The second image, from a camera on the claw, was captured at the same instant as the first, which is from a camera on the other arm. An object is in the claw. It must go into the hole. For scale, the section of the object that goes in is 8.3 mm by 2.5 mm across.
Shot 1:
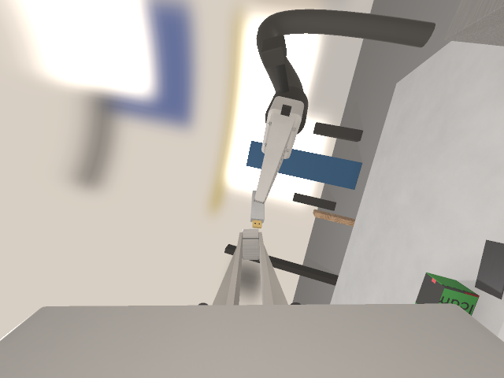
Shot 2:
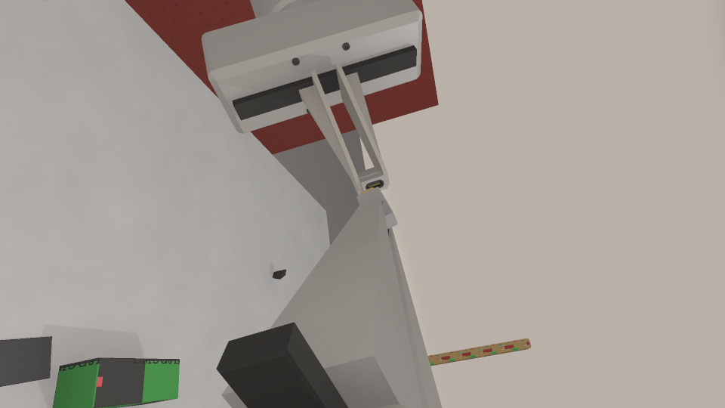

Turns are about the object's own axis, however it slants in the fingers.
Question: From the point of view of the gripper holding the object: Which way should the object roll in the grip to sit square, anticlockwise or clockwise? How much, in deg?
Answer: 0°

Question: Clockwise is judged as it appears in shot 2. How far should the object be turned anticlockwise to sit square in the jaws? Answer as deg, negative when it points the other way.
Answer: 0
